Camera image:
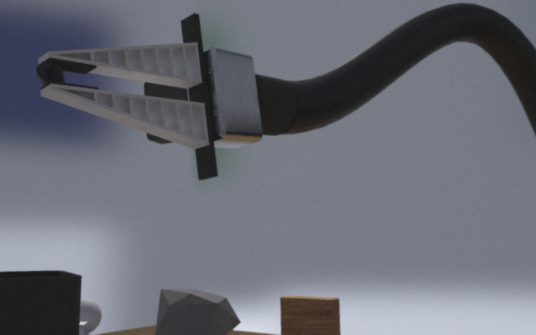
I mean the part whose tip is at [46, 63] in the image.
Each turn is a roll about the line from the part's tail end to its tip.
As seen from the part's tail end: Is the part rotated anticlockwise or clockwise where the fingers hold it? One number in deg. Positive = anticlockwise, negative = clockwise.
16.4
